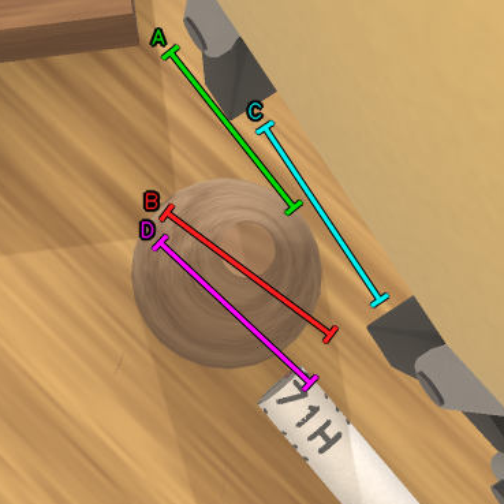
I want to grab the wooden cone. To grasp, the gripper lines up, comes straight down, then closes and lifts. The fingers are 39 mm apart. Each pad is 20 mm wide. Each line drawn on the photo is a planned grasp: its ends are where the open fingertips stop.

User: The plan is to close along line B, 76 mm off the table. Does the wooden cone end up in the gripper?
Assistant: Yes
